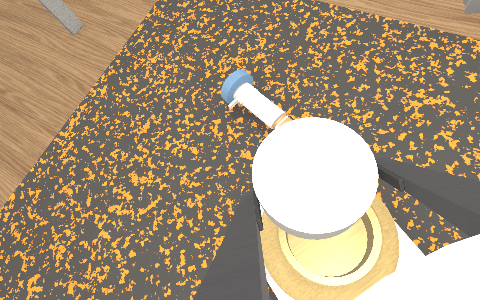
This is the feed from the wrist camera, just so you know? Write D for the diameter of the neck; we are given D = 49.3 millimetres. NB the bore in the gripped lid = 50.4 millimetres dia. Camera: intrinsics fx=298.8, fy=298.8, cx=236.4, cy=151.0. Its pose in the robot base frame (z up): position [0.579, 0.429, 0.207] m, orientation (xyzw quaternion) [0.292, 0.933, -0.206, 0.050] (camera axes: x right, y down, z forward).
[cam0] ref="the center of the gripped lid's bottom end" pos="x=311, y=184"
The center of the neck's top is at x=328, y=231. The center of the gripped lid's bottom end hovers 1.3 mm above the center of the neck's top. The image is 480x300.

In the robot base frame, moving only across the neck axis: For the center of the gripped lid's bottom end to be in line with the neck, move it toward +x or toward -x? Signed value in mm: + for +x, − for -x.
7.5
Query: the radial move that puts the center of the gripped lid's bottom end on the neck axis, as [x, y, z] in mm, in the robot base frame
[7.5, 23.1, 0.0]
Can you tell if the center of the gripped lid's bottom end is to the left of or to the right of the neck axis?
left
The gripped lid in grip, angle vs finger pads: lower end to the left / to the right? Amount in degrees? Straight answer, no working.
0°
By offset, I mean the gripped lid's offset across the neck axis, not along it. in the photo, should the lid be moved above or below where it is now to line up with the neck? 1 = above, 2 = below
2
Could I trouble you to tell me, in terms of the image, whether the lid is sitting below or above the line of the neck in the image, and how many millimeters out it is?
Above, 23.5 mm
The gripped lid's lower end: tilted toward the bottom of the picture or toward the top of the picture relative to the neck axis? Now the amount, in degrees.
down, 2°
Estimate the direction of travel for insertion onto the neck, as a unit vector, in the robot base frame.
[0.00, 0.00, -1.00]
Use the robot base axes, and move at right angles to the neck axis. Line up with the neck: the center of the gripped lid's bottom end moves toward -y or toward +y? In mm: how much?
+y, 23.1 mm
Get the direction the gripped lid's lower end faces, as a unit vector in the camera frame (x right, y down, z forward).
[0.19, 0.39, 0.90]
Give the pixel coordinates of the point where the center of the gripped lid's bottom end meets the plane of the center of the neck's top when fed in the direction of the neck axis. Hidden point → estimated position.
x=311, y=184
